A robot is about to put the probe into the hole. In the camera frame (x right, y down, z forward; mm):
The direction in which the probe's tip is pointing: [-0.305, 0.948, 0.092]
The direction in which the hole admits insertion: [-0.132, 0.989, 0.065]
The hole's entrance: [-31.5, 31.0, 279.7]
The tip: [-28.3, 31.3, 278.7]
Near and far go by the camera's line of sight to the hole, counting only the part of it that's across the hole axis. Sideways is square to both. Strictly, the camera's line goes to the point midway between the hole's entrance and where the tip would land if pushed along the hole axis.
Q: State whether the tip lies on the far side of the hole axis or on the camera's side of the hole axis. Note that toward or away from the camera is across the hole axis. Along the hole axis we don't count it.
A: camera's side
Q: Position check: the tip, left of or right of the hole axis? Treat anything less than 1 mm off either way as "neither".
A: right
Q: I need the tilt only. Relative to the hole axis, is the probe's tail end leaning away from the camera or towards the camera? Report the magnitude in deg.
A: towards, 3°
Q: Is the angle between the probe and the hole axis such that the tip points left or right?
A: left
